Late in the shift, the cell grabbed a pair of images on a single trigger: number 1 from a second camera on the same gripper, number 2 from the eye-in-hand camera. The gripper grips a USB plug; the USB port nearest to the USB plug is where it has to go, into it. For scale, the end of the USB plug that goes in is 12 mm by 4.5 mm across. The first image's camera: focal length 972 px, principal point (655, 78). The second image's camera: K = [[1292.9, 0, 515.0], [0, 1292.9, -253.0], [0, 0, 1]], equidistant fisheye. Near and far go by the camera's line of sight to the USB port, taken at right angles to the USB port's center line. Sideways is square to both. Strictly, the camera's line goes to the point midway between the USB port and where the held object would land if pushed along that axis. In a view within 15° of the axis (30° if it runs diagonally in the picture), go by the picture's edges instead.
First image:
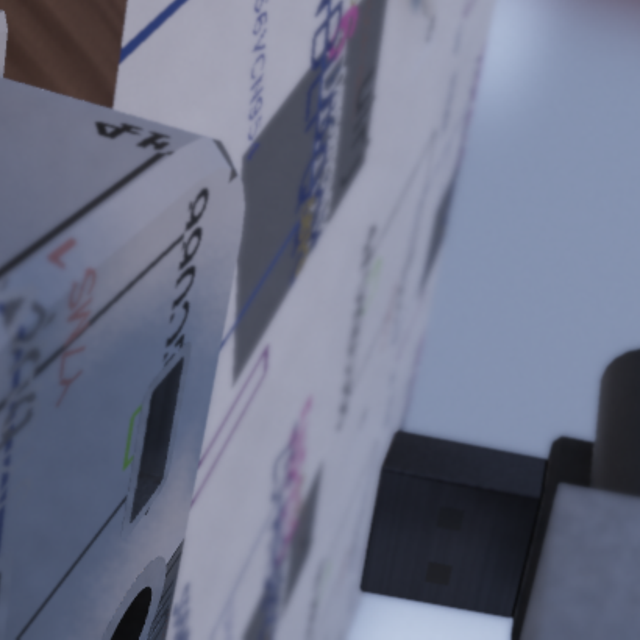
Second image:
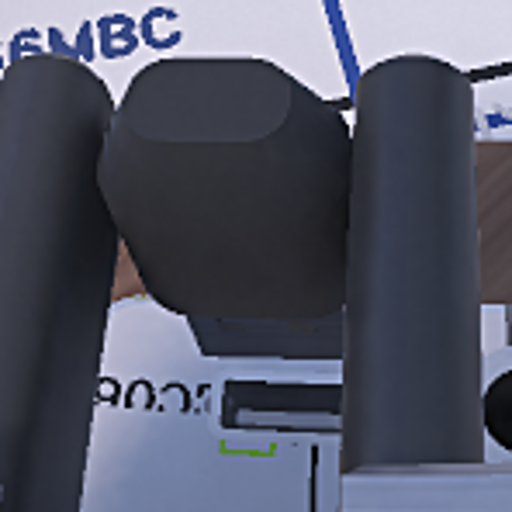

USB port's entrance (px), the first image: (156, 439)
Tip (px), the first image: (376, 510)
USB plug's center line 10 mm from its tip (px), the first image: (505, 534)
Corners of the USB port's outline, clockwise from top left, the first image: (184, 353), (162, 480), (128, 526), (150, 393)
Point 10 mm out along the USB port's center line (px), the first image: (286, 474)
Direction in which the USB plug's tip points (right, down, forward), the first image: [-0.97, -0.22, -0.07]
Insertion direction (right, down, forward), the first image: [-0.96, -0.29, -0.06]
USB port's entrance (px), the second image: (290, 407)
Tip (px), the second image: (279, 334)
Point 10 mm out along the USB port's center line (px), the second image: (281, 364)
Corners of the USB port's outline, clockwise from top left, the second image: (223, 379), (361, 385), (359, 434), (219, 428)
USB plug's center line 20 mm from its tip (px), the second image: (236, 199)
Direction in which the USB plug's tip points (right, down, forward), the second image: [0.00, 0.79, 0.61]
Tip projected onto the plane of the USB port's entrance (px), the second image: (296, 413)
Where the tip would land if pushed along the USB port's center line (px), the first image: (151, 449)
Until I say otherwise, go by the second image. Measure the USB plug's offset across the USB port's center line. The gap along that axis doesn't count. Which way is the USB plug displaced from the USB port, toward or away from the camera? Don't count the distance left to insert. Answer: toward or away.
toward
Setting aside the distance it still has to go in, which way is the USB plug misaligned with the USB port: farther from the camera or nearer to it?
Nearer
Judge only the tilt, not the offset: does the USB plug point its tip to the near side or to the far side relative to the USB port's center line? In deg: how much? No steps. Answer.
3° to the near side
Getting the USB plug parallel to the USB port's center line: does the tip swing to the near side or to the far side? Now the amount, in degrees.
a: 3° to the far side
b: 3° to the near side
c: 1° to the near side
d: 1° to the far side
a
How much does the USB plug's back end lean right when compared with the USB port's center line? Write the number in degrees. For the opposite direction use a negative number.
-3
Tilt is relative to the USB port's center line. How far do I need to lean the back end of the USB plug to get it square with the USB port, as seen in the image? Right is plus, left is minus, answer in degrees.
3°
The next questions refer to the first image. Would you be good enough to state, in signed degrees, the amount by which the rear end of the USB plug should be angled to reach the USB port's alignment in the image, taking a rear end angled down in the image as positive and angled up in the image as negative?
+4°
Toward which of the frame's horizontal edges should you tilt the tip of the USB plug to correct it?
Toward the top edge
